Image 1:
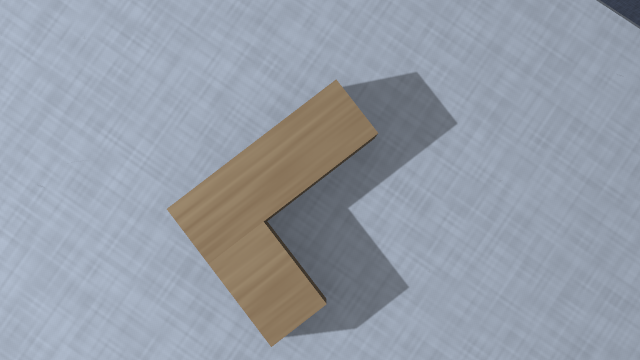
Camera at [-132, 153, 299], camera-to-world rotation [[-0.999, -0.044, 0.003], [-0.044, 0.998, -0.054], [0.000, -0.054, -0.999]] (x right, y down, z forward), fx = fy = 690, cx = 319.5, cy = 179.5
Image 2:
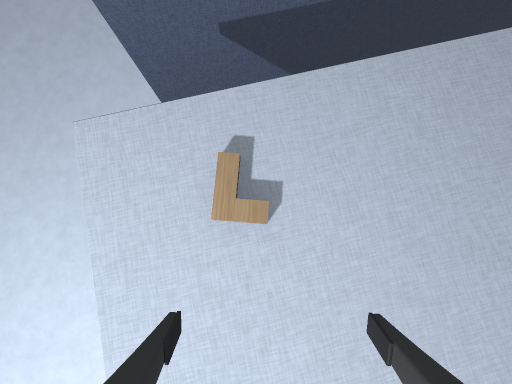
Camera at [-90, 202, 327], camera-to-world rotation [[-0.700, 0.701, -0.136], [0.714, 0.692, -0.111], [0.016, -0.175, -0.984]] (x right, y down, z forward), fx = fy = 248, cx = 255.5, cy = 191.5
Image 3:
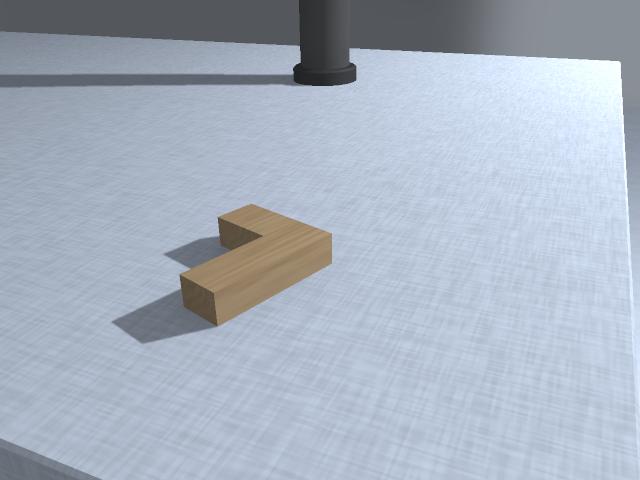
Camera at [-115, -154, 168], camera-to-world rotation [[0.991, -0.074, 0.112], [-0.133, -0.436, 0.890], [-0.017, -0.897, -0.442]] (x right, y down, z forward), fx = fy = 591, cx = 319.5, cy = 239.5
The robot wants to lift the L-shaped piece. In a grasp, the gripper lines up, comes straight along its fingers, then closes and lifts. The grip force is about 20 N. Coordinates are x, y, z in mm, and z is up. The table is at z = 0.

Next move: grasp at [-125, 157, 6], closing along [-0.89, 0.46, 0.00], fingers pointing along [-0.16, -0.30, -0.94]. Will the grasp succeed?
No.
